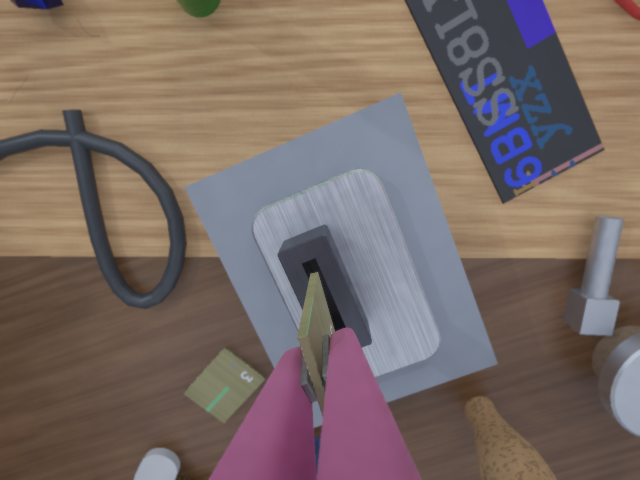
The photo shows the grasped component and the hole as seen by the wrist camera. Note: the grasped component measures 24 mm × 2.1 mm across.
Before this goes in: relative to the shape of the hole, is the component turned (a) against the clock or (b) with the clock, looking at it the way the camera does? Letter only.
b
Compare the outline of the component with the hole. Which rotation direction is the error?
Clockwise
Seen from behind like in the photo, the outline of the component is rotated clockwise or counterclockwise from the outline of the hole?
clockwise
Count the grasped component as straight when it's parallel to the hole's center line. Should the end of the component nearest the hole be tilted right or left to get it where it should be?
left
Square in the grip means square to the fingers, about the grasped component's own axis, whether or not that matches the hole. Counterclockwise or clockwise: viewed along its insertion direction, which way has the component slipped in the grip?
It has slipped clockwise in the grip.
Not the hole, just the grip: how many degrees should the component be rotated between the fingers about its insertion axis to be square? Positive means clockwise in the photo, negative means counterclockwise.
-9.4°
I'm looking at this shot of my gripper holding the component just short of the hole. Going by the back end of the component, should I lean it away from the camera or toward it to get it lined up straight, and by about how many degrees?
Toward the camera, 4.3°
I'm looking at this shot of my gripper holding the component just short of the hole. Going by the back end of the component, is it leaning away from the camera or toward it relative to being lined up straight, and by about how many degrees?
Away from the camera, 4.3°
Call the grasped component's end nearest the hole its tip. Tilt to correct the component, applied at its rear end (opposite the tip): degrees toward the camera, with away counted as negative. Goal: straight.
4.3°
